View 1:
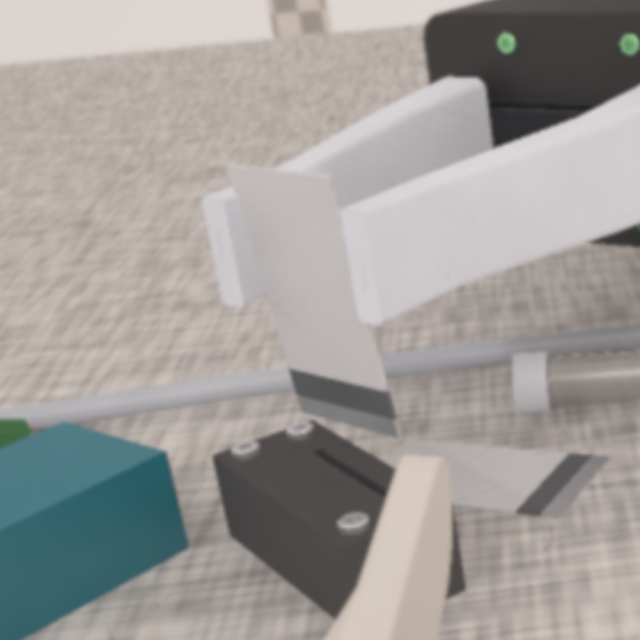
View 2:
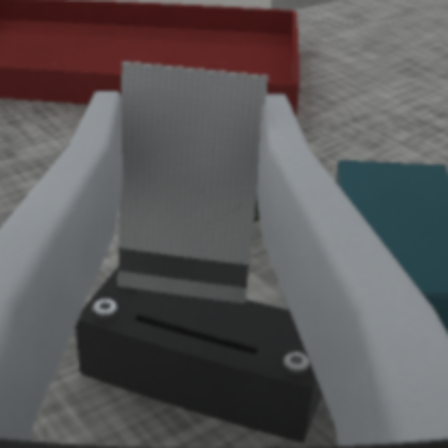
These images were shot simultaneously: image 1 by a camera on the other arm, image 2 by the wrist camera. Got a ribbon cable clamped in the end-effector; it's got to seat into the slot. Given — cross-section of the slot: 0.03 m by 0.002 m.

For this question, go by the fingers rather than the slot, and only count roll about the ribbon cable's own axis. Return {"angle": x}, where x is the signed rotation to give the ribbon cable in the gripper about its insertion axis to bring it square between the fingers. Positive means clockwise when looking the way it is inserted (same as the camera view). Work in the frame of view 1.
{"angle": -9}

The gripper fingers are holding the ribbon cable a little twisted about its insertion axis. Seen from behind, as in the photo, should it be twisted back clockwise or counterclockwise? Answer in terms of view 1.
Counterclockwise

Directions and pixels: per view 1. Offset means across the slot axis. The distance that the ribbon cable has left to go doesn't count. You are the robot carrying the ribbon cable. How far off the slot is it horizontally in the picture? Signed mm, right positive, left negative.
+2 mm

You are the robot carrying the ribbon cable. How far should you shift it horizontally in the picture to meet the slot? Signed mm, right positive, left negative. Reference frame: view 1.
-2 mm

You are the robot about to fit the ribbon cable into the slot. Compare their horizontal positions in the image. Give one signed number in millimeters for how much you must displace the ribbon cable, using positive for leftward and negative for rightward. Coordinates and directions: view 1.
+2 mm

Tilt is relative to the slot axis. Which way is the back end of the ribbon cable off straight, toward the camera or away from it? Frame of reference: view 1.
Toward the camera, by 3°.

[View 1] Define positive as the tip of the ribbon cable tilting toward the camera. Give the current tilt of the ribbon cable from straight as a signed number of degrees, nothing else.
-3

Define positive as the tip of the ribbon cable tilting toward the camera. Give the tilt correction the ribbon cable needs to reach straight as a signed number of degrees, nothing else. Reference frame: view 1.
3

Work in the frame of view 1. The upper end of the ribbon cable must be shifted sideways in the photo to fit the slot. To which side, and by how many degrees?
Right, 5°

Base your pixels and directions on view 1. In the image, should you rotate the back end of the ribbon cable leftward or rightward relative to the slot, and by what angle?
Rightward, 5°

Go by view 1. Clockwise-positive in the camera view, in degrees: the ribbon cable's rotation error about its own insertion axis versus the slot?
-13°

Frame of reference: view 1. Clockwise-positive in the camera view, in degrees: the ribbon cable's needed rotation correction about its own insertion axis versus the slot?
13°

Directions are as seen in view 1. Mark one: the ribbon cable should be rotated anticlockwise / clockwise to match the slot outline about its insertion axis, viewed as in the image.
clockwise

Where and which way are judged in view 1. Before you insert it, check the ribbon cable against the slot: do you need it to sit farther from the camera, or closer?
Farther

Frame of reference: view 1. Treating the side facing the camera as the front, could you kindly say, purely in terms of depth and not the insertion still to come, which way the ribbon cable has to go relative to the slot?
Toward the back
